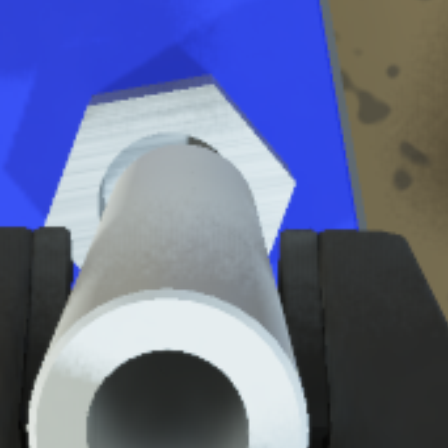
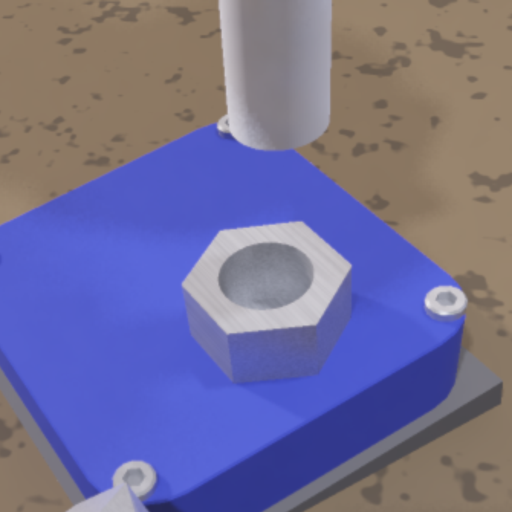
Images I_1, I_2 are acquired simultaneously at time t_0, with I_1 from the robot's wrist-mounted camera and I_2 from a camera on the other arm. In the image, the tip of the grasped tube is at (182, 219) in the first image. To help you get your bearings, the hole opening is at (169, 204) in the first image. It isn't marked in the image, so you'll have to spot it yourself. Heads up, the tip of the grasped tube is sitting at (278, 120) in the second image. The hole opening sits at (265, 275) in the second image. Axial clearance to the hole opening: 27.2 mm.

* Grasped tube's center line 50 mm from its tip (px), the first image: (173, 343)
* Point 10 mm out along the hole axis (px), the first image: (169, 221)
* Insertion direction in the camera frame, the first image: [0.04, -0.07, 1.00]
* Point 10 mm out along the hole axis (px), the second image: (261, 225)
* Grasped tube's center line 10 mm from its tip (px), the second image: (276, 48)
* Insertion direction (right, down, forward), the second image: [0.15, 0.61, 0.78]
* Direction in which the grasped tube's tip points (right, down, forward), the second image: [0.12, 0.63, 0.77]
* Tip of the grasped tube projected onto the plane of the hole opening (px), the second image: (288, 272)
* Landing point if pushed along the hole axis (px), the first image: (181, 173)
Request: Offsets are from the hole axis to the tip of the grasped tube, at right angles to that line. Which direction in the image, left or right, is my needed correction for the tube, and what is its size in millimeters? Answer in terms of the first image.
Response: Left, 1 mm
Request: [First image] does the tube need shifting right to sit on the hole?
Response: no
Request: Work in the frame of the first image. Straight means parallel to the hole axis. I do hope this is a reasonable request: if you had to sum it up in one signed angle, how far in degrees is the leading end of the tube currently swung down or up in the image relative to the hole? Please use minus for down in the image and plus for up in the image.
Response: -2°
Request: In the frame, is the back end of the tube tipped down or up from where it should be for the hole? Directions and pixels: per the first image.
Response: up
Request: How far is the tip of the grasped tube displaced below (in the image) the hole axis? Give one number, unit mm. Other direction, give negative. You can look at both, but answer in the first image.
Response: -3
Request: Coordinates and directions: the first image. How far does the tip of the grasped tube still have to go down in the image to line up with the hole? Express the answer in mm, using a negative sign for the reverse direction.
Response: 3
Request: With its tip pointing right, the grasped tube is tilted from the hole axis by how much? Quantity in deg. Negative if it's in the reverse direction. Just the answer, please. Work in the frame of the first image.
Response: 1
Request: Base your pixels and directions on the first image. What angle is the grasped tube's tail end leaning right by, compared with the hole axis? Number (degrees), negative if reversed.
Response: -1
